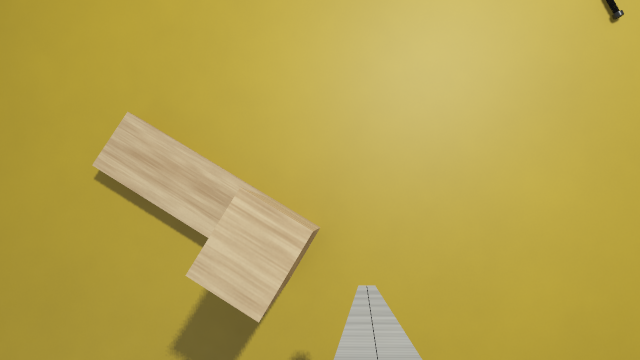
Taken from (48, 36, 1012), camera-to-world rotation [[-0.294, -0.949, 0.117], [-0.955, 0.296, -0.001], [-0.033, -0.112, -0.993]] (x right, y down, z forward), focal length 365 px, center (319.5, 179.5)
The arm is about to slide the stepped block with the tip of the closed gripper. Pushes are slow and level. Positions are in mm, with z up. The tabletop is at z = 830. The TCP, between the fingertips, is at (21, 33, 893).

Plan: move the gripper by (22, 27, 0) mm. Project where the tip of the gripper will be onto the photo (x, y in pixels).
(263, 259)

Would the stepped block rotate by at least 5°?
No.
